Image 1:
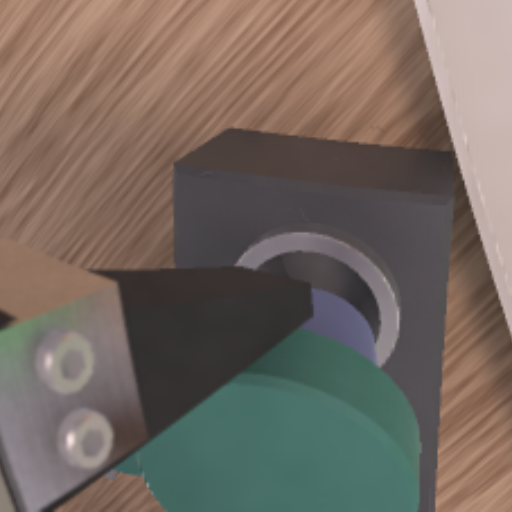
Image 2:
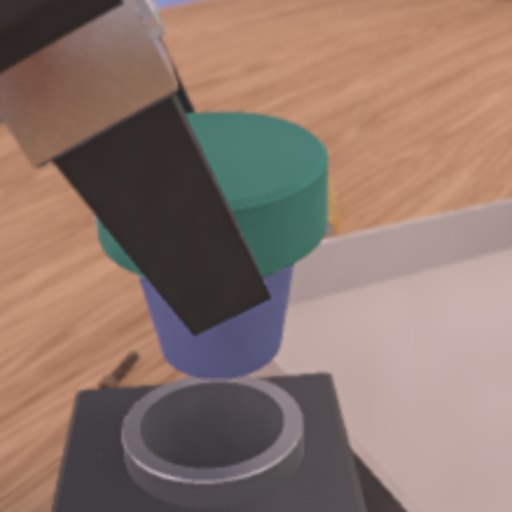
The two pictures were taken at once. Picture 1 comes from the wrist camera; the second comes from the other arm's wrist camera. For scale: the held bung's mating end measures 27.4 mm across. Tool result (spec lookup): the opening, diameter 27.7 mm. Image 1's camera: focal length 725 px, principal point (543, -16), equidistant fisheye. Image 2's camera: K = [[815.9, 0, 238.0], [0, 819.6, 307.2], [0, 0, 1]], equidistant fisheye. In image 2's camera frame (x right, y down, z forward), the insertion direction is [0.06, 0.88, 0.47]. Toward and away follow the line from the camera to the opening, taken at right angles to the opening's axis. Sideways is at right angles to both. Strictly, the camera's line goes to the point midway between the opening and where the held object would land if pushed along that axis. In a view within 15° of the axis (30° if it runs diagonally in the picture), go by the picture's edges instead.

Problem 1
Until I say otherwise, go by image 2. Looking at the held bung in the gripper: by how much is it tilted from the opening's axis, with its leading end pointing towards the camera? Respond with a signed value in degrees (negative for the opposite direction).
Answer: -6

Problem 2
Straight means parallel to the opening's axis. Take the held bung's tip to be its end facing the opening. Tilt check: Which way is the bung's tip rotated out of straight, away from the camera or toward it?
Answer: The tip is rotated 6° away from the camera.

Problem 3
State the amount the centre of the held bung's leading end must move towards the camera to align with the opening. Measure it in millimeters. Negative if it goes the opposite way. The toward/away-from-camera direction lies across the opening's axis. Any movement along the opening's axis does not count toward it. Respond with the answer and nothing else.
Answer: +2.7

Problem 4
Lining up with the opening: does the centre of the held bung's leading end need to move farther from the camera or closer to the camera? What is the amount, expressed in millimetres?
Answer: 2.7 mm closer
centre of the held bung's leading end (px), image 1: (311, 342)
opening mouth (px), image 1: (310, 316)
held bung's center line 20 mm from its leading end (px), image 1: (292, 412)
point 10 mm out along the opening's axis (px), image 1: (301, 338)
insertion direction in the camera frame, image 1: [-0.13, 0.01, 0.99]
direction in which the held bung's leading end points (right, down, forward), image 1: [-0.13, -0.09, 0.99]
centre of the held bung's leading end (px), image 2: (221, 341)
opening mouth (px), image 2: (211, 422)
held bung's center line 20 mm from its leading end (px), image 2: (214, 246)
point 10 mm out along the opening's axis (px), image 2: (207, 378)
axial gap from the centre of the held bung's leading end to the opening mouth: 15.9 mm
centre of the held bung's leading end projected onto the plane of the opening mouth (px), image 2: (227, 412)
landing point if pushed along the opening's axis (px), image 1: (325, 305)

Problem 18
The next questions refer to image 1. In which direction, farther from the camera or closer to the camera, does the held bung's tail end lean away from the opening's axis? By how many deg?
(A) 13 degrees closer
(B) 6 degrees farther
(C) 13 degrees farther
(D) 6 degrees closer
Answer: B

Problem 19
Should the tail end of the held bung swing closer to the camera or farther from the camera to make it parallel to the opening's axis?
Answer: closer

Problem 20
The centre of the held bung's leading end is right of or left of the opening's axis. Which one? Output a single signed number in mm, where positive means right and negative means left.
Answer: +2.0
